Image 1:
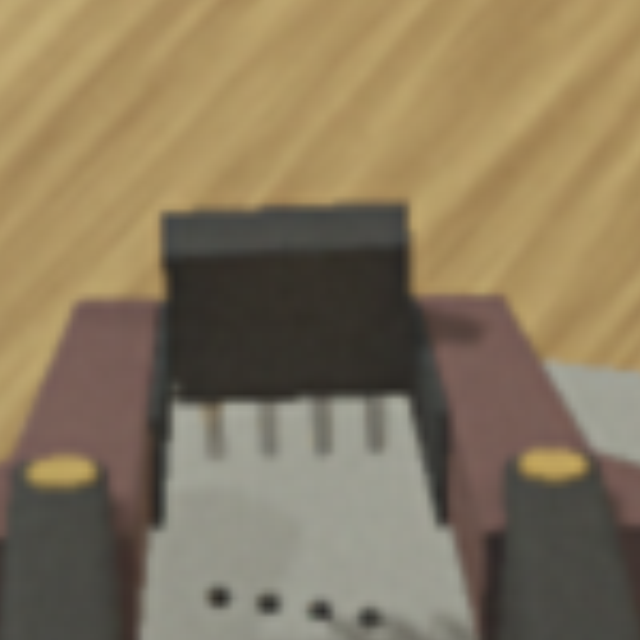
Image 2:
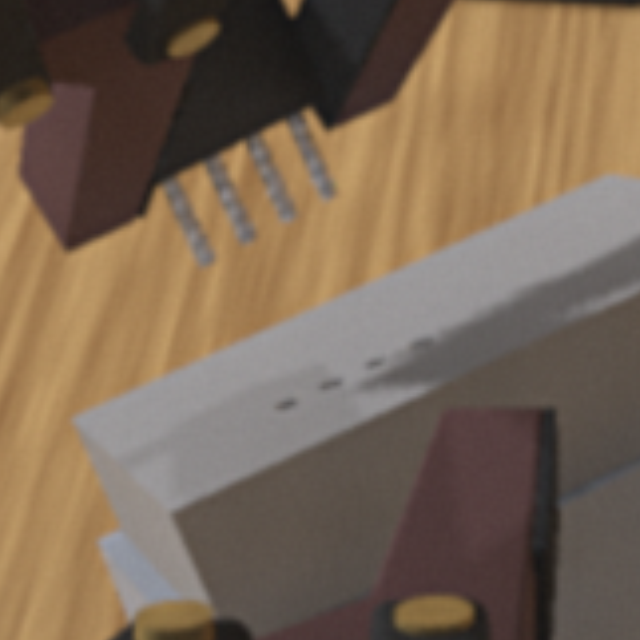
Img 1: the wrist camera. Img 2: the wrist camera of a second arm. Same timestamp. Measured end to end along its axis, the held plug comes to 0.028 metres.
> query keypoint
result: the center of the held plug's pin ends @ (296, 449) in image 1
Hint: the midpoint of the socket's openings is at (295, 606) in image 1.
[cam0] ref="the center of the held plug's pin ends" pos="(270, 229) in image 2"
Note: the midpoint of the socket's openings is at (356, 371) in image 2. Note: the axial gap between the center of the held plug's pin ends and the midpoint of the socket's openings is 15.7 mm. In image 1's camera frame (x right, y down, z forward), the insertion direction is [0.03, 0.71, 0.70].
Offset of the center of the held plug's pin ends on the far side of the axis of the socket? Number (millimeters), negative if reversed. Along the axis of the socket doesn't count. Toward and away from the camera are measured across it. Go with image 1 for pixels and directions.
7
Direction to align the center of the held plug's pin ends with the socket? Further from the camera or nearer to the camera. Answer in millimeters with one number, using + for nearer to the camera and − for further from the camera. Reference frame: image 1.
7
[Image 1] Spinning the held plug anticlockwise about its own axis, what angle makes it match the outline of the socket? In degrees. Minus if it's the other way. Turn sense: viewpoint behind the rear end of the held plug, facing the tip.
-11
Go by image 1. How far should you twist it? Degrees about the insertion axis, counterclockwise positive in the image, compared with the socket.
-11
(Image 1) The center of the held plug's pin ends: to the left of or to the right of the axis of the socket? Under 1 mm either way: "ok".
ok
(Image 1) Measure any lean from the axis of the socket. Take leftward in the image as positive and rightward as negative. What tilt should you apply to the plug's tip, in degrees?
2°
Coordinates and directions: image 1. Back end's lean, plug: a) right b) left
b
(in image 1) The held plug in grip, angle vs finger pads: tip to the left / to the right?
Right
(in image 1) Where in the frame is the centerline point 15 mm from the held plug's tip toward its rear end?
(290, 338)
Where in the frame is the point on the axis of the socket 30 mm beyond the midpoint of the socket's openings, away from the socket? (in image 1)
(299, 400)
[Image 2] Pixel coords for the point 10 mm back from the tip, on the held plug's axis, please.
(228, 140)
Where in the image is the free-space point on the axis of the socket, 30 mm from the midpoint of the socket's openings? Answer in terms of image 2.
(242, 96)
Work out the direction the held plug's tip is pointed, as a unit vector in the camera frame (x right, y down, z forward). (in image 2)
[0.38, 0.88, 0.30]
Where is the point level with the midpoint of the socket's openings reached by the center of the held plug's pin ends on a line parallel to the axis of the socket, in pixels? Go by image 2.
(328, 368)
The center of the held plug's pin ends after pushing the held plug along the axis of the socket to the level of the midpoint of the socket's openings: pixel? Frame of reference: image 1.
(294, 552)
